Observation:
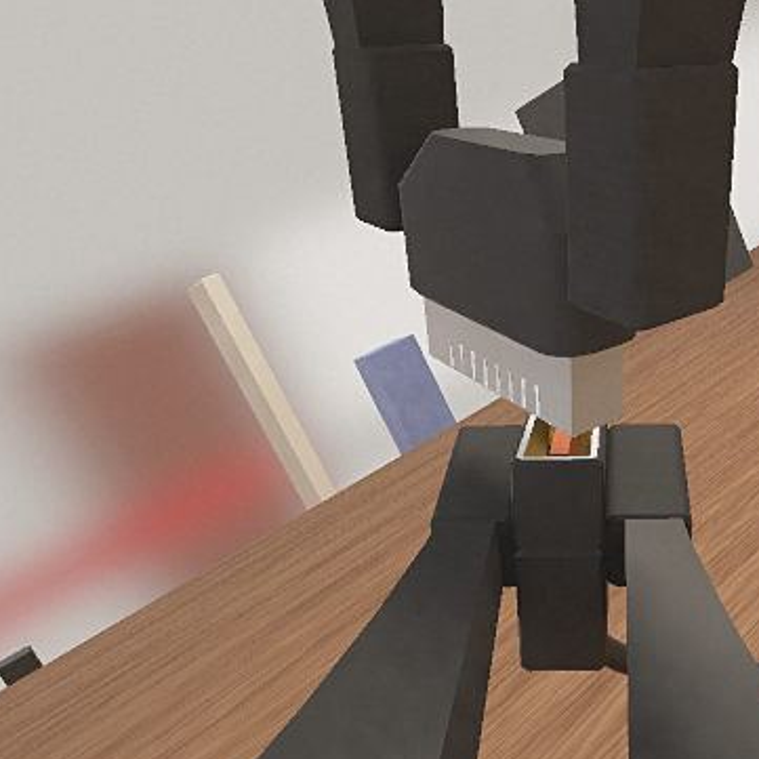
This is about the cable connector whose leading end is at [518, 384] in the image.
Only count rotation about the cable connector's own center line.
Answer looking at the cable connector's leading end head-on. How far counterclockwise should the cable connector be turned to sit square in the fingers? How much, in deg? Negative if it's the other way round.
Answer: 0
